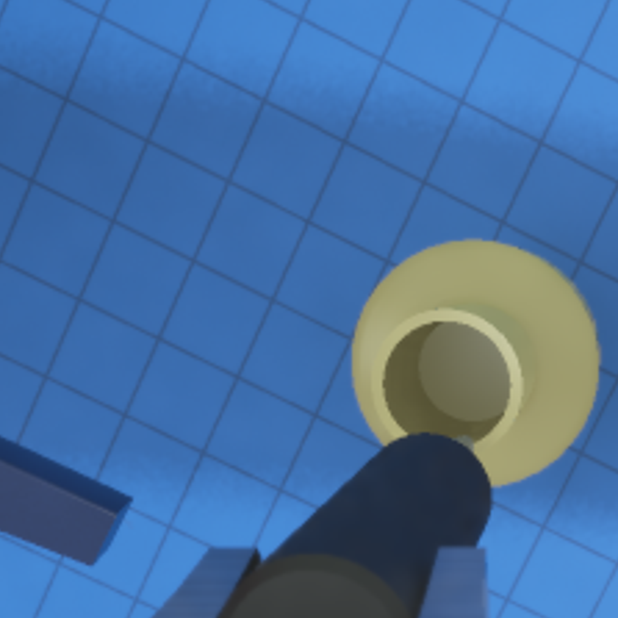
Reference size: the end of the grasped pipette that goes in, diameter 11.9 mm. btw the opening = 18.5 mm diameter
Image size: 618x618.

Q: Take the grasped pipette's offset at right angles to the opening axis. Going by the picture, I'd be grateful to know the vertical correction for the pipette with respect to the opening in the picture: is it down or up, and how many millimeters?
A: Up, 8.5 mm
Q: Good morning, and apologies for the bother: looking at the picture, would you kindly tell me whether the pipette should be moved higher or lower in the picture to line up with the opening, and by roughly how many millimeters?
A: Higher, by 8.5 mm
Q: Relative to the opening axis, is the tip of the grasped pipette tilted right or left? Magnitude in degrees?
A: 1° right
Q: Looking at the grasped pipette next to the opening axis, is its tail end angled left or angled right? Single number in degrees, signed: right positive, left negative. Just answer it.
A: -1
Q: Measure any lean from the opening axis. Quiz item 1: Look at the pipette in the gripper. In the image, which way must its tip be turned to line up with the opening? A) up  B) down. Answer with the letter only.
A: B
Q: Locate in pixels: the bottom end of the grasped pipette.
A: (465, 443)
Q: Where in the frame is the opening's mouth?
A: (446, 385)
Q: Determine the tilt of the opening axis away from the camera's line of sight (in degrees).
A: 8
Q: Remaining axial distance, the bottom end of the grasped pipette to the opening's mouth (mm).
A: Unclear from nearly end-on: probably 0 to 9 mm. A look from the side would settle it.
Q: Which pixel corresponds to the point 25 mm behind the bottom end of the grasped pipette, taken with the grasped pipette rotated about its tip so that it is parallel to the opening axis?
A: (444, 467)
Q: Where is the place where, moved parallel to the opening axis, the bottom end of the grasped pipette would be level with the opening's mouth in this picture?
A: (465, 443)
